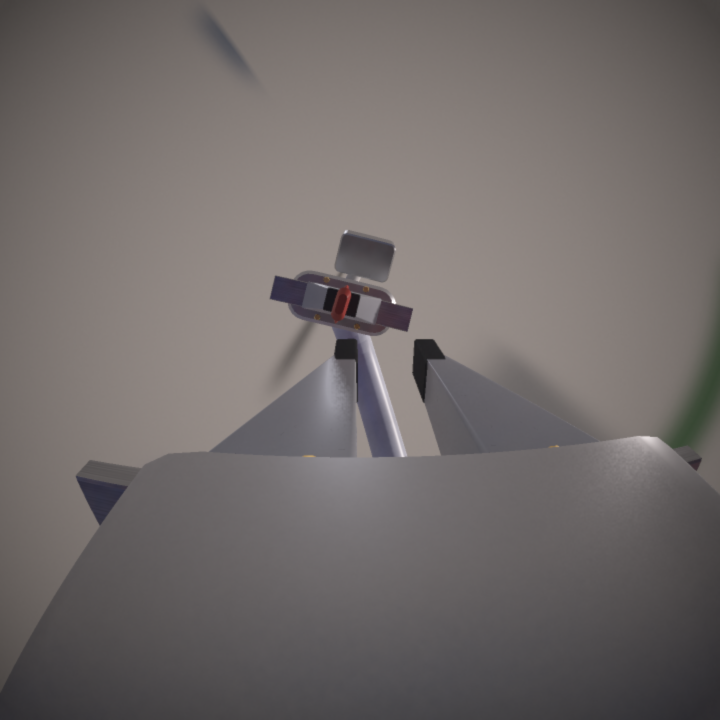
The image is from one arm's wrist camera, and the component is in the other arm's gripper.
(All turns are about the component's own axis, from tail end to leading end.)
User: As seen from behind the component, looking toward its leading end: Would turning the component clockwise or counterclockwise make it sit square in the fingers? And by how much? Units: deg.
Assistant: Clockwise, 4°

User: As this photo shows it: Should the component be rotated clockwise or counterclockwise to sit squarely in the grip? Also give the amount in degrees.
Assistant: Counterclockwise, 4°

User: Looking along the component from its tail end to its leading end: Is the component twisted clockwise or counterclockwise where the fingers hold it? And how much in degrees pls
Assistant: Counterclockwise, 4°
